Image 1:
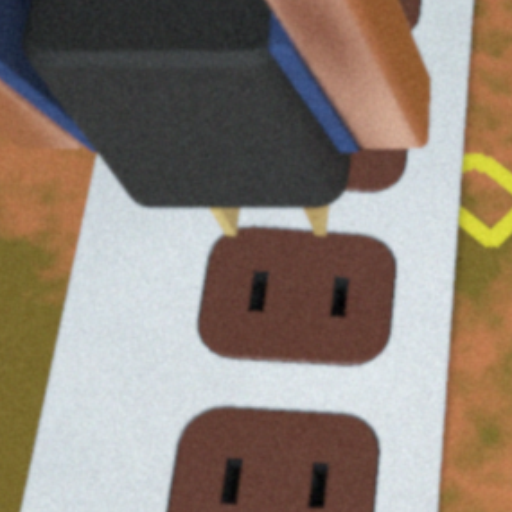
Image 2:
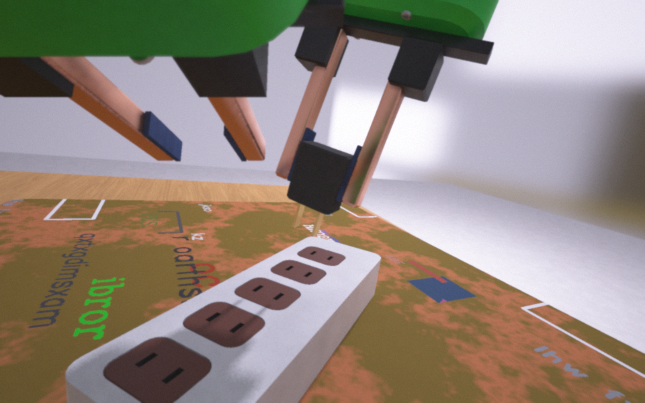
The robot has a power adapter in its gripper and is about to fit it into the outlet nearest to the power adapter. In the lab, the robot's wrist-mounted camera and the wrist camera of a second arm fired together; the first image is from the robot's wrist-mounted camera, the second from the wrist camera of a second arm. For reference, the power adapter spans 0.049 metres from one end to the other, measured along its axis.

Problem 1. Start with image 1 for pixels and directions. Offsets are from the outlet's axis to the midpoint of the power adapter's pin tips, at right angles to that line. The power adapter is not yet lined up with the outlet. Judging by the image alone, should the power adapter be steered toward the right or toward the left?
Toward the right

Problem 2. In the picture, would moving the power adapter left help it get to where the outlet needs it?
No

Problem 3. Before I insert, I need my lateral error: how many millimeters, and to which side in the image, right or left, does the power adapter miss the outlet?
0.7 mm, left

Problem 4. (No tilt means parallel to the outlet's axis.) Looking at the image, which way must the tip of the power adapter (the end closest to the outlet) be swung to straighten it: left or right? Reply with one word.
left

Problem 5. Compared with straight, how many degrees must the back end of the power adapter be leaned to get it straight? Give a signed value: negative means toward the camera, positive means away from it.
-3°

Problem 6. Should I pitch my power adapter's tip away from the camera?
Yes.
